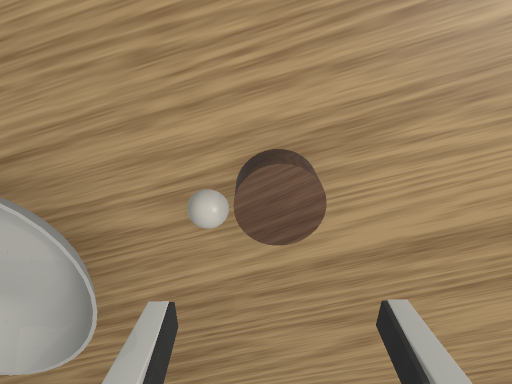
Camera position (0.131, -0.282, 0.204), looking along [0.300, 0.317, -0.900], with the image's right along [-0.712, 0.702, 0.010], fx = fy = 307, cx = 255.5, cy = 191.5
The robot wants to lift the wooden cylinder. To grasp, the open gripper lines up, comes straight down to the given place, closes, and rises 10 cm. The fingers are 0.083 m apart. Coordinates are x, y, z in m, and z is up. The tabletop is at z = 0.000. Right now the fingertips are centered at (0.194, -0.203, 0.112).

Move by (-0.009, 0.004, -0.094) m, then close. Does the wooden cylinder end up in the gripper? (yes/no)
yes

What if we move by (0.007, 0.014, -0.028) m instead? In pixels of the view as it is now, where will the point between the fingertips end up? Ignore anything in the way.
(281, 290)

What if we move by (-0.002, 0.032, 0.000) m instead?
(329, 347)

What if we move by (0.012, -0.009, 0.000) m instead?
(241, 316)

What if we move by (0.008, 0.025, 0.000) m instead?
(302, 351)
